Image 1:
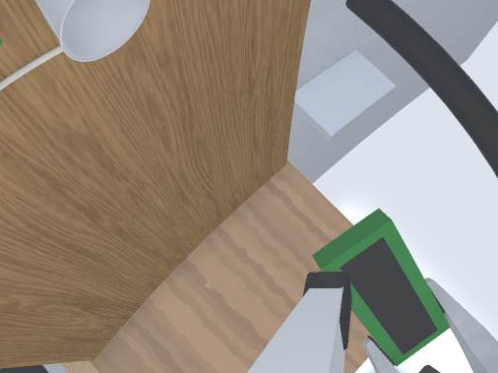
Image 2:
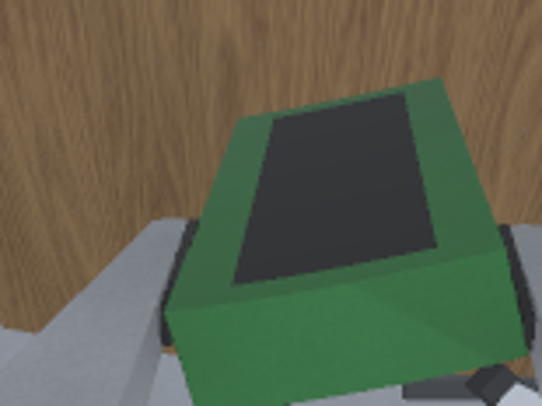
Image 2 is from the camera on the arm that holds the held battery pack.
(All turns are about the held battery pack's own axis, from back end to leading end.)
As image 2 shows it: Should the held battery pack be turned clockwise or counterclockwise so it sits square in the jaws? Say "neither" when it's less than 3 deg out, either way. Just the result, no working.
Clockwise

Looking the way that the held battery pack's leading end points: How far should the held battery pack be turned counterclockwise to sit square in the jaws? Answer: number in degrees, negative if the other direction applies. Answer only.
-13

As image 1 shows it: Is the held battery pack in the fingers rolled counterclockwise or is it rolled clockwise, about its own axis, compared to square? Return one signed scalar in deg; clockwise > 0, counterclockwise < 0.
13

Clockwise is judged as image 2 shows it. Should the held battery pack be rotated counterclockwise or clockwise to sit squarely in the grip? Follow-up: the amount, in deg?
Clockwise, 13 deg

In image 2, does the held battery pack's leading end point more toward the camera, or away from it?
Away
